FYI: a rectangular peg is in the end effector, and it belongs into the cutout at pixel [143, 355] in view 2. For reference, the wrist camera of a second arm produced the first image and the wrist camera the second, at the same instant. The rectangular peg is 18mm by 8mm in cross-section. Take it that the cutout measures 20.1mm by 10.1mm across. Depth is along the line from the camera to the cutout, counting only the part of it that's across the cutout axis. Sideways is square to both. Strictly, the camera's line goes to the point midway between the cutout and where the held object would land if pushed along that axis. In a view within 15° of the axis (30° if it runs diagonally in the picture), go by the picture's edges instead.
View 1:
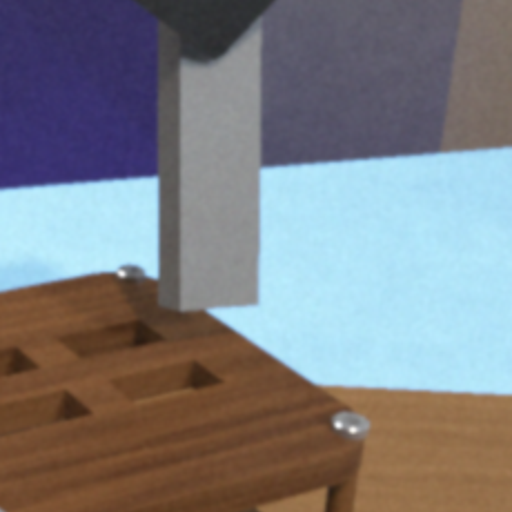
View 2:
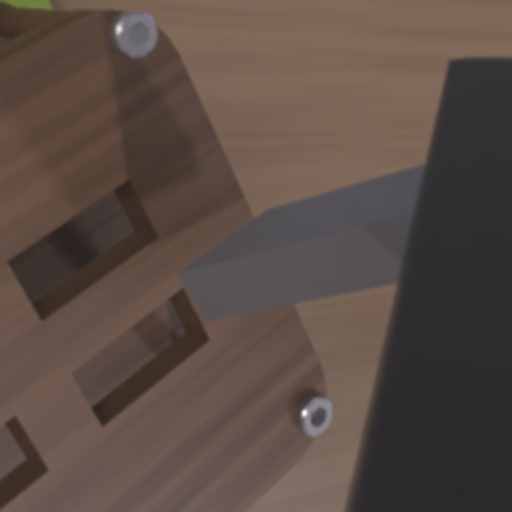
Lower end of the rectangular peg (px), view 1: (208, 305)
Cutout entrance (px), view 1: (165, 381)
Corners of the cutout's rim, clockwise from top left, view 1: (106, 379), (193, 359), (225, 382), (136, 404)
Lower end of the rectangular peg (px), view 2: (237, 263)
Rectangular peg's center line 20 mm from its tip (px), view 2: (319, 243)
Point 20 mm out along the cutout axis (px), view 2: (226, 387)
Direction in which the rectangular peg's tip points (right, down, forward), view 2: [-0.72, 0.20, 0.66]
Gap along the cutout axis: 9 mm
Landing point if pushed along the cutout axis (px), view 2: (199, 253)
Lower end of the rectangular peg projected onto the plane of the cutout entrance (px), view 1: (204, 348)

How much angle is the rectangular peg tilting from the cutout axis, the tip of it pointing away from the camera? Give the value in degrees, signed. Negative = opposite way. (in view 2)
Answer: +9

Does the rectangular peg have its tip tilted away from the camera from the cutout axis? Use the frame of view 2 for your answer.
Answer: Yes

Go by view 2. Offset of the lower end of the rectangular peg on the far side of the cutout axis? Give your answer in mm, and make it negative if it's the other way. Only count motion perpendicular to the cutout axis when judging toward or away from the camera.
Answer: +3

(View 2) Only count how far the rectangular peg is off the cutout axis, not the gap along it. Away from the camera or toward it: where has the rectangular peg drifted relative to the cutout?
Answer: Away from it

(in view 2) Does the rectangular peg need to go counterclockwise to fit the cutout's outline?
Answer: Yes

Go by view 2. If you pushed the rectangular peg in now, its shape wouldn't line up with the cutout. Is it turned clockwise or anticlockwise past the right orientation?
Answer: It's turned clockwise past it.

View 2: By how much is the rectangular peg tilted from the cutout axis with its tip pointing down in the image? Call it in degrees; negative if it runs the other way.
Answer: +15

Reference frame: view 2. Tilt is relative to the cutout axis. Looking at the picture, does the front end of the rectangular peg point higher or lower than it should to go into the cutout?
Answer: lower
